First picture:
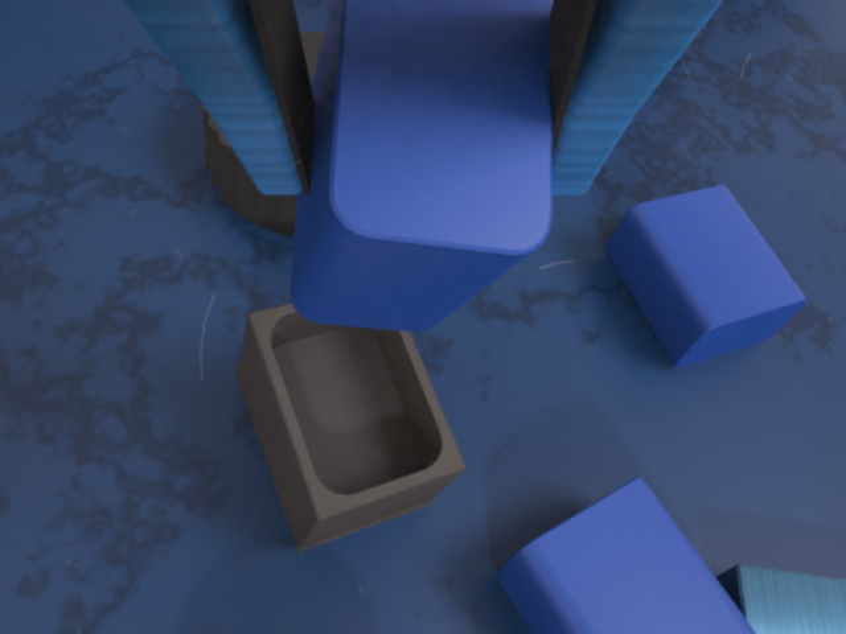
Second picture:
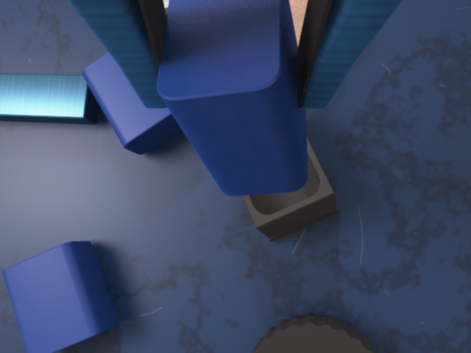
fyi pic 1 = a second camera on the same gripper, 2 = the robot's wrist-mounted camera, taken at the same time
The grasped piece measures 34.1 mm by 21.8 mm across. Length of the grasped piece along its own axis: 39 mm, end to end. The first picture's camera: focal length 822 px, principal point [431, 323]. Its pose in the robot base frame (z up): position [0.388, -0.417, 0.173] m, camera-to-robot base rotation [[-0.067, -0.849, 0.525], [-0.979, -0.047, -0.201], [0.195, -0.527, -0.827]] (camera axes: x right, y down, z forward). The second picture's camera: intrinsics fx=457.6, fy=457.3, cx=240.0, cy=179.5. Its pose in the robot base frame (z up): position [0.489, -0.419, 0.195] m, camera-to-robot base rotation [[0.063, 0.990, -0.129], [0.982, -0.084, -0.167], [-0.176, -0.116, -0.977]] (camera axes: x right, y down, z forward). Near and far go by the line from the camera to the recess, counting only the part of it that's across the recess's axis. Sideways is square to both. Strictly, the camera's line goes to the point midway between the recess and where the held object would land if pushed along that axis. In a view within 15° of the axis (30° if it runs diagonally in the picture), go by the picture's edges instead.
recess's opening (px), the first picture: [356, 389]
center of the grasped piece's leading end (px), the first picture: [373, 211]
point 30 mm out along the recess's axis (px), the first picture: [387, 326]
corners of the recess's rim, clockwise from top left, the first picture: [262, 320], [382, 290], [451, 460], [326, 503]
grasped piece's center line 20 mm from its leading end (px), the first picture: [405, 156]
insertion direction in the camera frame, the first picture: [-0.25, 0.41, 0.88]
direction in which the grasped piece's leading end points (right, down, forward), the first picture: [-0.26, 0.20, 0.95]
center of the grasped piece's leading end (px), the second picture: [263, 133]
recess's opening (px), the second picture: [271, 158]
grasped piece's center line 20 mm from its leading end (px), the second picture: [245, 84]
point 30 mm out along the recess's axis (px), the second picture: [254, 131]
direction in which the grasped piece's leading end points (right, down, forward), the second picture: [0.24, 0.44, 0.86]
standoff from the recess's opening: 49.9 mm
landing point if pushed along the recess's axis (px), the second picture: [288, 180]
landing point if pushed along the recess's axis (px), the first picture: [326, 346]

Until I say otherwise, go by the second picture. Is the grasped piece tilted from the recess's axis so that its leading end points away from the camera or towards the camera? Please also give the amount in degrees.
12 degrees towards

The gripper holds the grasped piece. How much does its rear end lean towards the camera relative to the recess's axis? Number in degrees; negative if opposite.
-12

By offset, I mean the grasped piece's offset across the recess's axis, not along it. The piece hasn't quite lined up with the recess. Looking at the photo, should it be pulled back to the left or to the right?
It should be pulled back to the left.

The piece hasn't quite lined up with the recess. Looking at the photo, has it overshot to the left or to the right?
It has overshot to the right.

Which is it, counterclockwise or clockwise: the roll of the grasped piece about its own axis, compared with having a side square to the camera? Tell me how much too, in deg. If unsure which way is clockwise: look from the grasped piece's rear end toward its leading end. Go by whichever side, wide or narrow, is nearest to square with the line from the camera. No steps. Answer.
18 degrees clockwise

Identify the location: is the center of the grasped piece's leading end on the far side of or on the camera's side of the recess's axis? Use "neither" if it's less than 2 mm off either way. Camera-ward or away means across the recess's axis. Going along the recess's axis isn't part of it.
camera's side

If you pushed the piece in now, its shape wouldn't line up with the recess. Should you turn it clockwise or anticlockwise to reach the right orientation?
Turn it anticlockwise.

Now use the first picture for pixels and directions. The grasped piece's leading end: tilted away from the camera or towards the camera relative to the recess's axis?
away

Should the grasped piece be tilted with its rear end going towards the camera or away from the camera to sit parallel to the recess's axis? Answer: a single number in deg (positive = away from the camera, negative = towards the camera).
12
